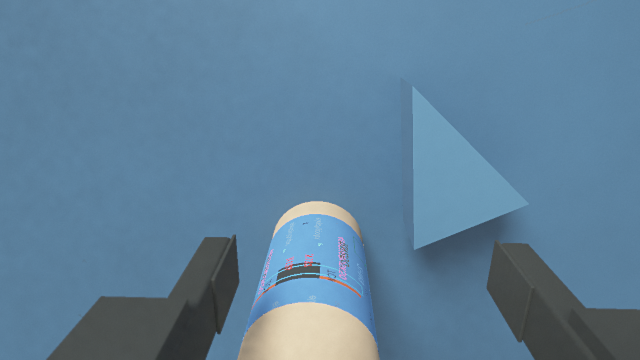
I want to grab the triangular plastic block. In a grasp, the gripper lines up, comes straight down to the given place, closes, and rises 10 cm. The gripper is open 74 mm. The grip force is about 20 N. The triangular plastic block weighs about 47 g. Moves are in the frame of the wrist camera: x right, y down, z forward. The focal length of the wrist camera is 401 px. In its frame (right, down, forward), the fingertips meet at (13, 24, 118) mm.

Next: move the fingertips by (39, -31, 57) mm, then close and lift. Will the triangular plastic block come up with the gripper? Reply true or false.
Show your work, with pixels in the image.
Open fingertips: (354, 163) and (524, 166)
Their height above the table: 20 mm
Way in: clear.
The fingers overlap it by 10 mm from their tips.
Width at the pads: 37 mm
Once gripped, the pads press on it about 20° from head-on.
Weight: about 47 g
Center of mass: (443, 172), 5 mm horizontally from the middle of where it's gripped
The pads can hold that.
Answer: true
